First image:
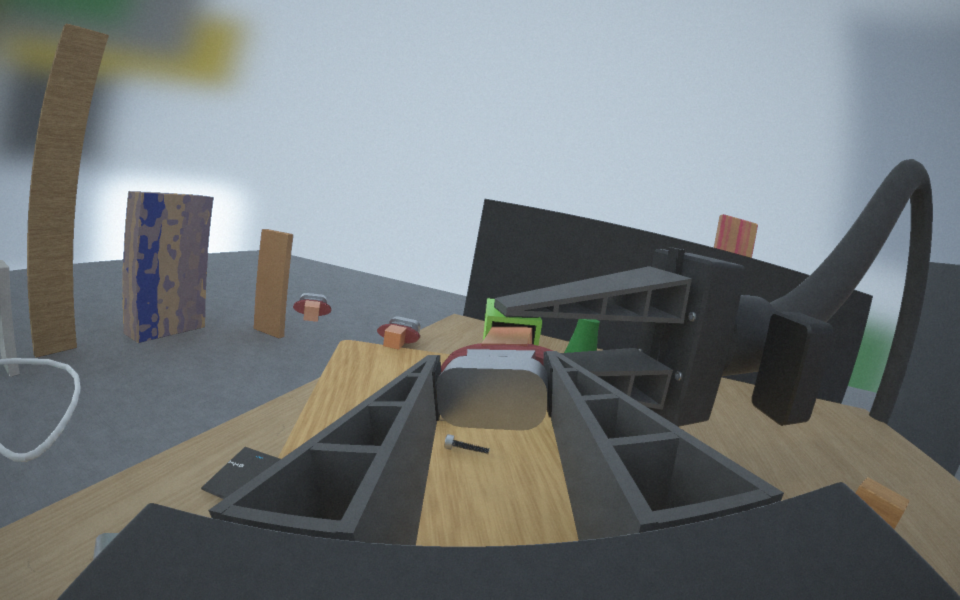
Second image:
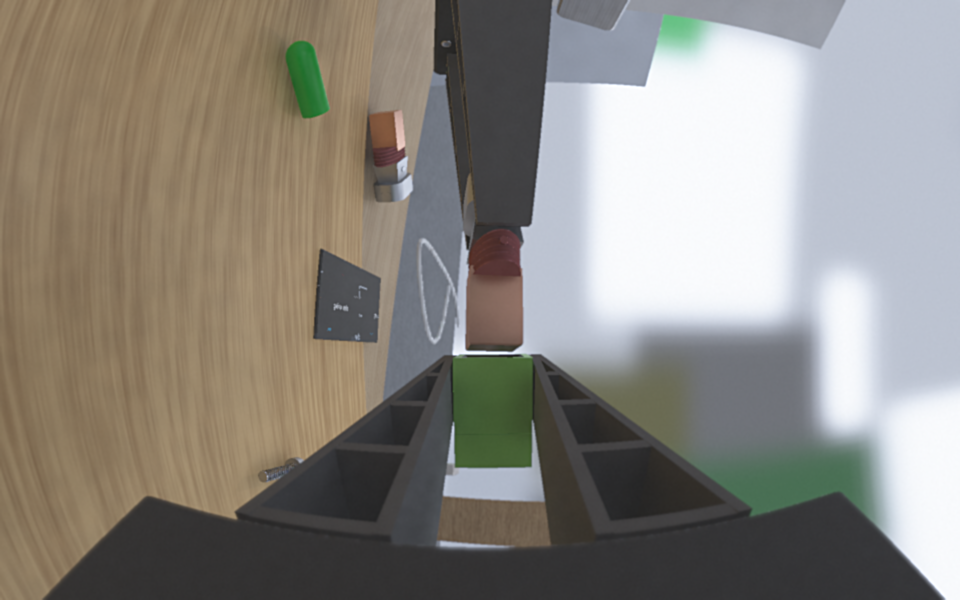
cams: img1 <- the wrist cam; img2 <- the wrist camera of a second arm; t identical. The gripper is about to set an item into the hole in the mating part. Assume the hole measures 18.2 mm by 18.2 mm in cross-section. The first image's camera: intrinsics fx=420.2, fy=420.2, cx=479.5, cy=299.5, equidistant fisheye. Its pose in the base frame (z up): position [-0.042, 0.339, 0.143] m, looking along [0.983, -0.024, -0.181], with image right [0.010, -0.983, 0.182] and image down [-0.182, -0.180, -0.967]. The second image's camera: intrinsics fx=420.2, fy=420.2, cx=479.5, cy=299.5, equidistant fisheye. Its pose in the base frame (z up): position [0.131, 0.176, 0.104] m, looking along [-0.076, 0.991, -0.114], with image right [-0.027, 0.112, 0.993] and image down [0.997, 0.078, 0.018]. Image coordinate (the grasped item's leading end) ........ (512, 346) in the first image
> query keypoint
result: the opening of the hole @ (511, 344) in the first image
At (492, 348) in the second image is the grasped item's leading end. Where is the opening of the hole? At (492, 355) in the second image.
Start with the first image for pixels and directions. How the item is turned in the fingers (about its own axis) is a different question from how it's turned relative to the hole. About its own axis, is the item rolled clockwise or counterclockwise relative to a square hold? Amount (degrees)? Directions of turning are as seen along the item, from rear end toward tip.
0°

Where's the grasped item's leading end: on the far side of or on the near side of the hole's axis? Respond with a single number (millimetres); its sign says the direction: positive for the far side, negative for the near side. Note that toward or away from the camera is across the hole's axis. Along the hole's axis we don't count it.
0.0

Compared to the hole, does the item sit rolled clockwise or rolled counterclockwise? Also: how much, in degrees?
Counterclockwise, 8°

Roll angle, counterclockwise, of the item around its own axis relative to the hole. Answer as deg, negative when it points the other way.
8

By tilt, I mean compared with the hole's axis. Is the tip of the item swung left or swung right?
It's swung right.

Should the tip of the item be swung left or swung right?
It should be swung left.

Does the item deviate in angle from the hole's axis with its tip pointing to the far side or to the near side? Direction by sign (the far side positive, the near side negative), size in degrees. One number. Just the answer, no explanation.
4

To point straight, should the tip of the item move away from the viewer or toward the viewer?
toward
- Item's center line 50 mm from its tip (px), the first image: (494, 389)
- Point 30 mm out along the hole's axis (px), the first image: (516, 369)
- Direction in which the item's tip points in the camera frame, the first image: [0.19, -0.18, 0.97]
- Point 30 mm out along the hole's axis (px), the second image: (491, 267)
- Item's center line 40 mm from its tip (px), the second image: (493, 238)
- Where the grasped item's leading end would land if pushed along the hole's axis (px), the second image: (492, 355)
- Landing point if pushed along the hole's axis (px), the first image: (511, 344)
